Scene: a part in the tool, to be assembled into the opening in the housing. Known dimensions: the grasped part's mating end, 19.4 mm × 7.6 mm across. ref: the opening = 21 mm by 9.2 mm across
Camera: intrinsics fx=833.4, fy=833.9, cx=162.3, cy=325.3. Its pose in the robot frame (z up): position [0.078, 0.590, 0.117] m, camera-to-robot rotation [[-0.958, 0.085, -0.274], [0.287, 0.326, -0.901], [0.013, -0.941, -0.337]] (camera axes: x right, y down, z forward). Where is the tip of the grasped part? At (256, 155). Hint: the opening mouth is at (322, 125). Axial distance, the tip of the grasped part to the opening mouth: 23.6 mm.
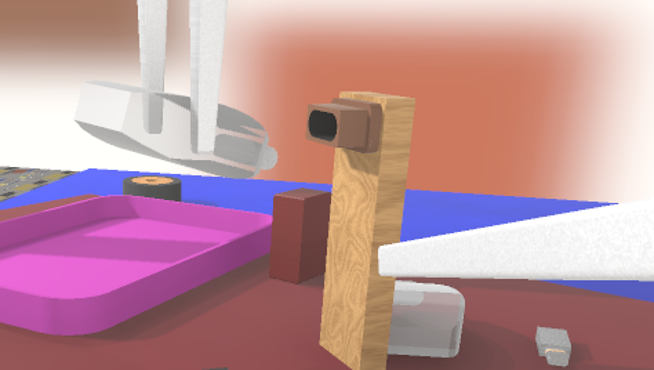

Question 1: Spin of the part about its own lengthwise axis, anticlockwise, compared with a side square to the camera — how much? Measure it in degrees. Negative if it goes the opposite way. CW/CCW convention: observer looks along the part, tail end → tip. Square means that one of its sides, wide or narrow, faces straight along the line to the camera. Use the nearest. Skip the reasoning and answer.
3
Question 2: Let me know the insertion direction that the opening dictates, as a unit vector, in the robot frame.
[-1.00, 0.00, 0.00]
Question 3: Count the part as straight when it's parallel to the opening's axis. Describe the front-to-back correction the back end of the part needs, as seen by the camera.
Leaning away from the camera
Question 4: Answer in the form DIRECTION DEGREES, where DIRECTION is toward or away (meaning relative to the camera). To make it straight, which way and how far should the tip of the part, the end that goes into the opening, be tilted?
toward 27
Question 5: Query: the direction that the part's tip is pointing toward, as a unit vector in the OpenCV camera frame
[0.71, 0.06, 0.70]
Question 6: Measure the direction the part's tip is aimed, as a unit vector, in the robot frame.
[-0.87, -0.41, -0.28]
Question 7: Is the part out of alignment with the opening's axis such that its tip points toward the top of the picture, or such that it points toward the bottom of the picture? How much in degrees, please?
13° down
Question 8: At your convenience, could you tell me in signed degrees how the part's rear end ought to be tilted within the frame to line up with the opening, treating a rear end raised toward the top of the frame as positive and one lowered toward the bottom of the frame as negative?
-13°
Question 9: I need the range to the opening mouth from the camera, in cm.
29.5 cm
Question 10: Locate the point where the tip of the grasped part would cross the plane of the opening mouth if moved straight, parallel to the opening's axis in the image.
(320, 153)
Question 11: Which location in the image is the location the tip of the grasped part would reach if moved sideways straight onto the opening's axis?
(257, 126)
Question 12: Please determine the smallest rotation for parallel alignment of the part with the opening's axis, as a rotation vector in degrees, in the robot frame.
[0, 17, -24]
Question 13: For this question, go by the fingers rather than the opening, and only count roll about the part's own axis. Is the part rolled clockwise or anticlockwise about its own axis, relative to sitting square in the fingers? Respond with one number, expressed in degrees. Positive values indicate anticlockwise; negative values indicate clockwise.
4
